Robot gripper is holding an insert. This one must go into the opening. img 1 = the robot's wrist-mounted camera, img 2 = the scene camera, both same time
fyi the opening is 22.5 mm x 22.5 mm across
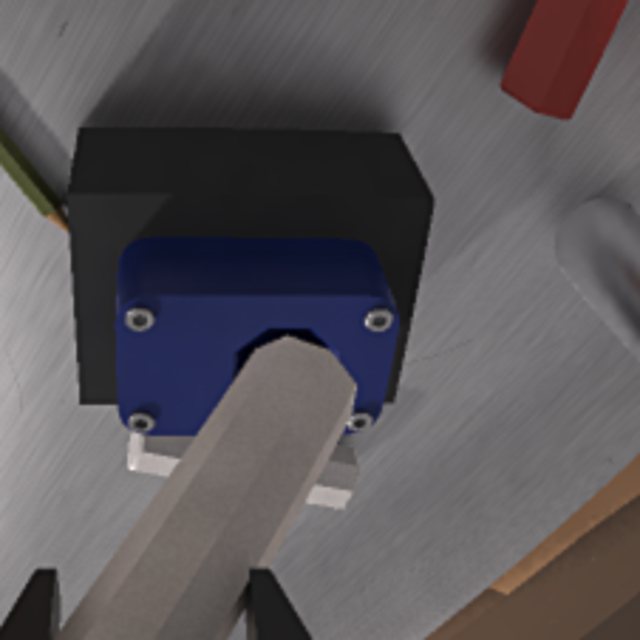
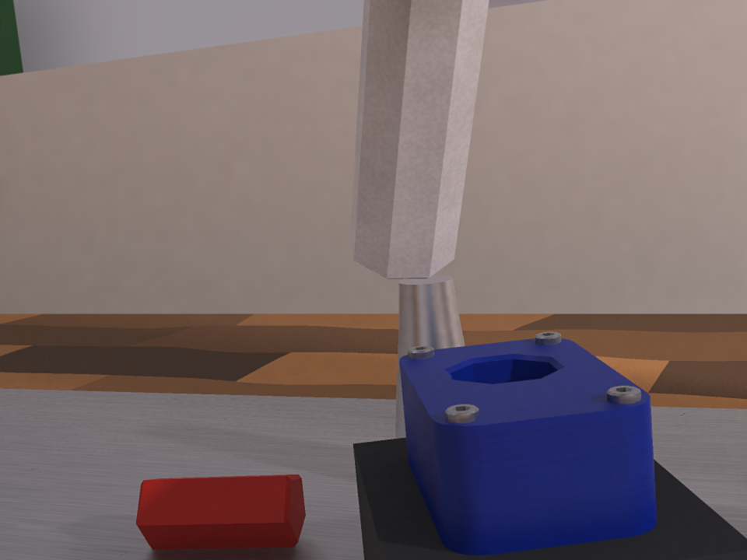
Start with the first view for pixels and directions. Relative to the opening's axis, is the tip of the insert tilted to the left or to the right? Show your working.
Tip at (306, 379)
50 mm back along its center line: (186, 572)
If it were straight, that would be at (344, 584)
The difference has a component of 155.9 px to the left
At about 6.28 px/mm, that's 155.9 / 6.28 = 24.8 mm
Its back end leans asin(24.8 / 50) = 30° that way, so its tip points to the right
So: Right
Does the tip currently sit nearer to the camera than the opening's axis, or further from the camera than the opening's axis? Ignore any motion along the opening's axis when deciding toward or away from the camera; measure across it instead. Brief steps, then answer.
The first view: tip at (306, 379), opening at (285, 369)
The second view: tip at (401, 252), opening at (503, 368)
Let g be the gap along the axis, d the offset away from the first view's camera, and s the offset to the right in the first view
s ≈ 4.0 mm
In the first view it looks 2.5 mm out along the axis: 0.64 g + 0.77 d - 0.01 s = 2.5
In the second view it looks 25.7 mm out along the axis: 0.97 g + 0.11 d + 0.22 s = 25.7
Solving: g = 27.8 mm, d = -19.8 mm
So: Nearer
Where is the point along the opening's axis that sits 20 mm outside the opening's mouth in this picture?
(295, 428)
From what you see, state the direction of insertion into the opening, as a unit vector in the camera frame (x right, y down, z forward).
[0.00, -0.62, 0.78]
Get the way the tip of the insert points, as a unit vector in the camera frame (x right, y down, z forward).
[0.49, -0.61, 0.62]
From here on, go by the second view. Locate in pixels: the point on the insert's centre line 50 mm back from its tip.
(422, 30)
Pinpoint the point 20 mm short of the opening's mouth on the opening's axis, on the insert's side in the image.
(497, 277)
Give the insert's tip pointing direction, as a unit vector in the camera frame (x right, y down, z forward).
[-0.06, 0.79, 0.60]
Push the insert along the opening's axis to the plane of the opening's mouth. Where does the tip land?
(412, 379)
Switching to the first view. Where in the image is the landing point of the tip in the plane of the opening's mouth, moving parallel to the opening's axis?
(289, 297)
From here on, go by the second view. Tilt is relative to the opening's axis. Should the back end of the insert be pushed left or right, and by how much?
Left, 10°
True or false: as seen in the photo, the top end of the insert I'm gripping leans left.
False
